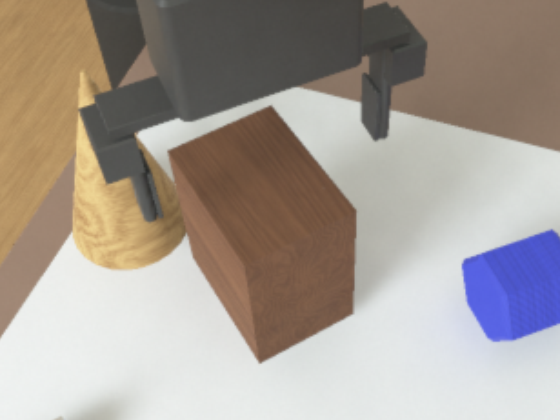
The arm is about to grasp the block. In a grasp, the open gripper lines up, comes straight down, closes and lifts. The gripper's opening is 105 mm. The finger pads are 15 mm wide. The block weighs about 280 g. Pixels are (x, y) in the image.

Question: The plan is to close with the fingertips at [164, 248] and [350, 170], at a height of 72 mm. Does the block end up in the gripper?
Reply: Yes
